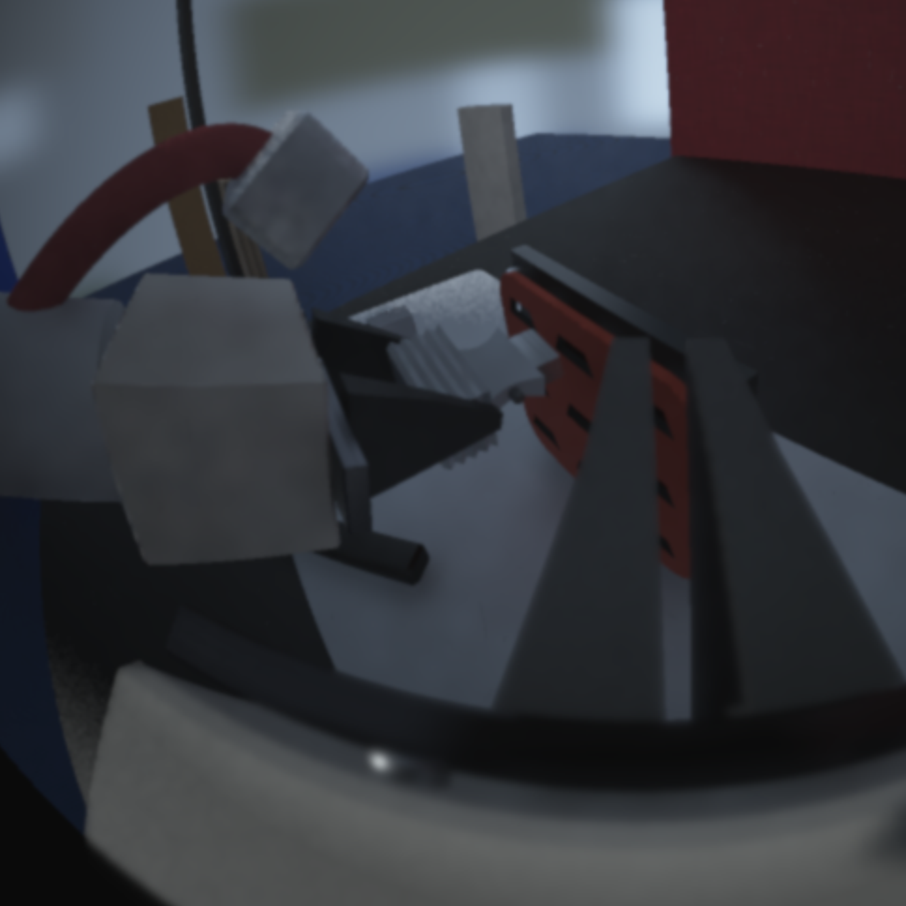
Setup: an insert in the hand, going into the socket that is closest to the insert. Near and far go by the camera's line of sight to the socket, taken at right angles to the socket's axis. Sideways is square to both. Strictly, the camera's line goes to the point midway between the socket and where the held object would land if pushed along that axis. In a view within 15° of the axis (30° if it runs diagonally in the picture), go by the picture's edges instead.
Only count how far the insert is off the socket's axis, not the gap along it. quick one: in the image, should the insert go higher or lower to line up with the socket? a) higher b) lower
b
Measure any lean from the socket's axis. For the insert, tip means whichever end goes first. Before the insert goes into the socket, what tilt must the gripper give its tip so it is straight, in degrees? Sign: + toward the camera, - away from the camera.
+4°
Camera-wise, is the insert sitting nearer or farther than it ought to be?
nearer
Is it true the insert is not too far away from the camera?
Yes
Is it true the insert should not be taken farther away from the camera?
No
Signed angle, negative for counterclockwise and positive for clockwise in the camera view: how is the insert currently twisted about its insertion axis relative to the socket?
13°
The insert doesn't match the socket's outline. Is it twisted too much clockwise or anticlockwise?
clockwise
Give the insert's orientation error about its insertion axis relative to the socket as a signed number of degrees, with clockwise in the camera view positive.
13°
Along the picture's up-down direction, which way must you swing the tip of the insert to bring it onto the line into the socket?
Downward
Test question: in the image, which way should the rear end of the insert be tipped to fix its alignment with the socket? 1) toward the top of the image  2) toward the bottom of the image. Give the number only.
1
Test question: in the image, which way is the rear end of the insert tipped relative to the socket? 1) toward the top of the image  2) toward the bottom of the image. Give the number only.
2
